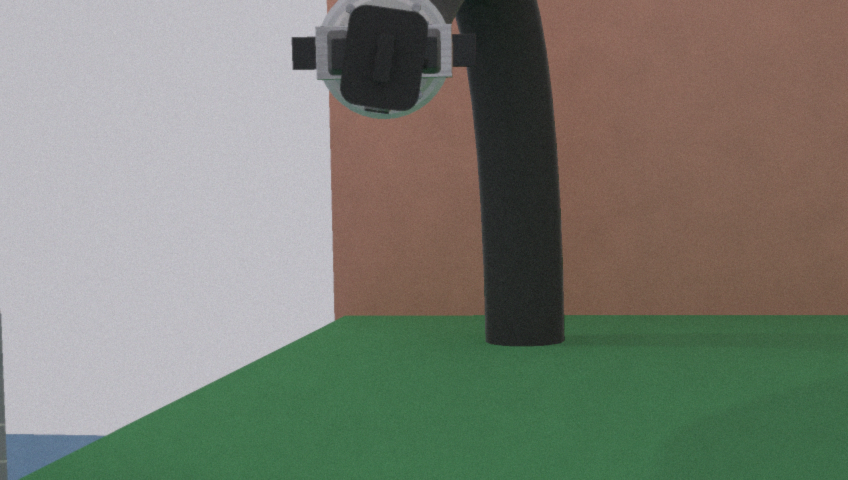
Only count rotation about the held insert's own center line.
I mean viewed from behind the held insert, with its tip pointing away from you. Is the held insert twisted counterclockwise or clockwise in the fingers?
Counterclockwise
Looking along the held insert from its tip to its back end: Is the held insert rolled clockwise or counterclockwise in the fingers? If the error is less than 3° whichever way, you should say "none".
Clockwise
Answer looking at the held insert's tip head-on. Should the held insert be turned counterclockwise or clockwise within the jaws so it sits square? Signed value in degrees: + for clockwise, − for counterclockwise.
-9.2
